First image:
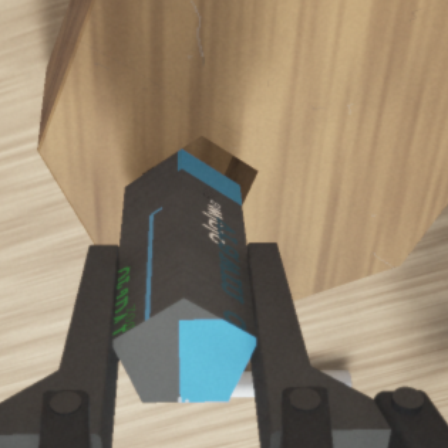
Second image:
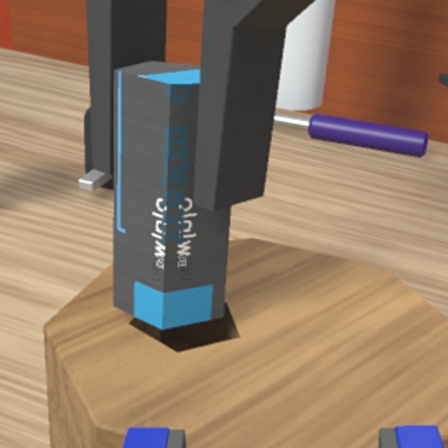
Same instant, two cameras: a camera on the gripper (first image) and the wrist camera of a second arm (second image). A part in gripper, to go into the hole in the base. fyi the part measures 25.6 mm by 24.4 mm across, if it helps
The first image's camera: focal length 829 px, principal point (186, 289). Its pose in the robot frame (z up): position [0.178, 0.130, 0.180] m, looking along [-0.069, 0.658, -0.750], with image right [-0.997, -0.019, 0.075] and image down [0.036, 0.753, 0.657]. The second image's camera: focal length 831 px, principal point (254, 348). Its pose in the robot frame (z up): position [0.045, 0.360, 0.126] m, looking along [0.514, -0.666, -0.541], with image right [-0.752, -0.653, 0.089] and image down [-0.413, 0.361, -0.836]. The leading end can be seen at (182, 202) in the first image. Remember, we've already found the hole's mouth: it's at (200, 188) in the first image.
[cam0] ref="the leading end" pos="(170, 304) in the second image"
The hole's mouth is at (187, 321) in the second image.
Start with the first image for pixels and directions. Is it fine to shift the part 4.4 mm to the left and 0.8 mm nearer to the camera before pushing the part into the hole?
Not yet. That move goes the wrong way. Swing the part's back end 3.2° to the right and 4.3° further from the camera, pivoting on its leading end. Shift the part 4.4 mm to the right and 0.8 mm nearer to the camera. Then push it straight in.
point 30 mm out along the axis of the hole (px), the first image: (213, 272)
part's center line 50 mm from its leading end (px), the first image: (184, 348)
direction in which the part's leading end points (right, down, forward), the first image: [-0.01, -0.61, 0.79]
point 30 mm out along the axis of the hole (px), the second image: (193, 202)
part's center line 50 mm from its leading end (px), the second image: (179, 85)
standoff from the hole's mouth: 3.2 mm
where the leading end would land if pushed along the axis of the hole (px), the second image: (170, 316)
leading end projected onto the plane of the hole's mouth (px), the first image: (181, 194)
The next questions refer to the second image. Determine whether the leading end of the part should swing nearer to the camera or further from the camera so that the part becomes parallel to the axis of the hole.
further
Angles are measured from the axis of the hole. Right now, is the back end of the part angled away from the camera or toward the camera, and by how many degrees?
Away from the camera, 5.3 degrees
